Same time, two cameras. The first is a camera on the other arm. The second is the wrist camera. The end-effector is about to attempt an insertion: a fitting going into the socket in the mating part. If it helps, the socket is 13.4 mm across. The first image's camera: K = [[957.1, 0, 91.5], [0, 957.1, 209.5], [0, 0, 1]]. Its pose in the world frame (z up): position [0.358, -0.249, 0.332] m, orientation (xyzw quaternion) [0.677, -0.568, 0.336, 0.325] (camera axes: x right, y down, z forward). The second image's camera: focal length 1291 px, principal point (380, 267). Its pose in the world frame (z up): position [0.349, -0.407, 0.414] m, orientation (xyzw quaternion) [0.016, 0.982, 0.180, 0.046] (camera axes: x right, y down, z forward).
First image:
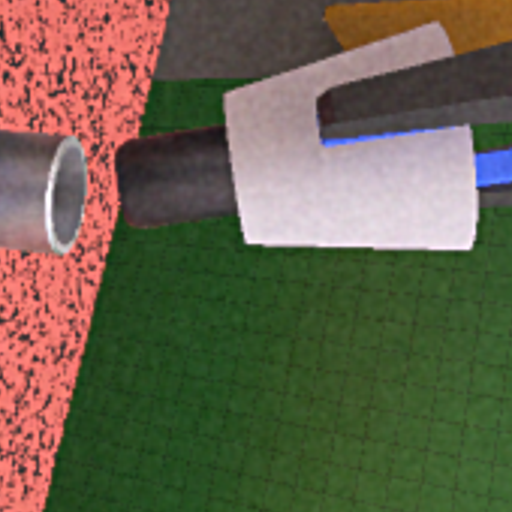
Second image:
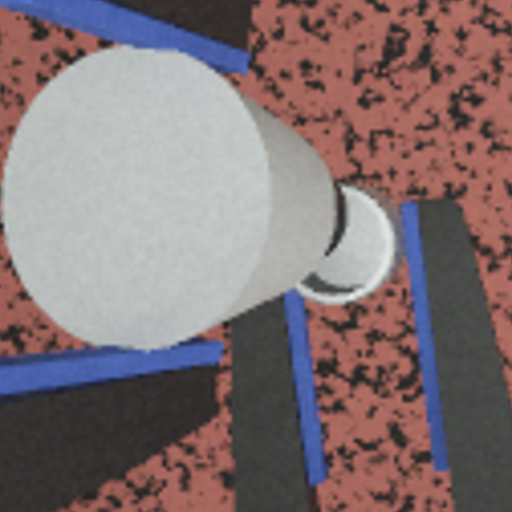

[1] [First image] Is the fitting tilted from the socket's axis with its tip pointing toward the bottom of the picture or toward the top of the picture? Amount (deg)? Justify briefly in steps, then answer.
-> Tip at (123, 185)
30 mm back along its center line: (351, 151)
If it were straight, that would be at (353, 207)
The difference has a component of 56.7 px toward the top of the picture
At about 7.88 px/mm, that's 56.7 / 7.88 = 7.2 mm
Its tail end leans asin(7.2 / 30) = 14° that way, so its tip points toward the bottom of the picture
Answer: down, 14°

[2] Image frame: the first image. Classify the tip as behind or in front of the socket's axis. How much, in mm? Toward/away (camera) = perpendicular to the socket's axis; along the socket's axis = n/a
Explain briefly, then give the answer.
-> Tip at (123, 185), socket at (69, 195)
Gap along the axis ≈ 6.1 mm
Pushed straight in, it lands at (80, 181)
Its miss has a component of 9.3 px away from the viewer
Scale that way ≈ 2.26 px/mm
Offset = 9.3 / 2.26 = 4.1 mm
Answer: behind, 4.1 mm

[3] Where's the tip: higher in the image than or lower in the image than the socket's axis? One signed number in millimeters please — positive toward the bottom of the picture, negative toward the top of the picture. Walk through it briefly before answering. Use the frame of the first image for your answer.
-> Tip at (123, 185), socket at (69, 195)
Gap along the axis ≈ 6.1 mm
Pushed straight in, it lands at (80, 181)
Its miss has a component of 15.0 px toward the top of the picture
Scale that way ≈ 7.44 px/mm
Offset = 15.0 / 7.44 = 2.0 mm
Answer: -2.0

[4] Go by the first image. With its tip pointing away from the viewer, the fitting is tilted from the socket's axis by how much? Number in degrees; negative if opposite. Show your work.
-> If it were straight, the fitting would be seen about 75° from end-on
It's seen about 80° from end-on
Its tail end leans 80 - 75 = 5° away from the viewer, so its tip points toward the viewer
Answer: -5
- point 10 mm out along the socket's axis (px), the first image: (142, 203)
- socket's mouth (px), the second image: (333, 244)
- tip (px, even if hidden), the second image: (306, 215)
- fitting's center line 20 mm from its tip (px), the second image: (235, 208)
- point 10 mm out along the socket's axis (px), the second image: (322, 246)
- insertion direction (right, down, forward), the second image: [0.09, -0.05, 0.99]
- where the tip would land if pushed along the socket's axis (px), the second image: (314, 214)
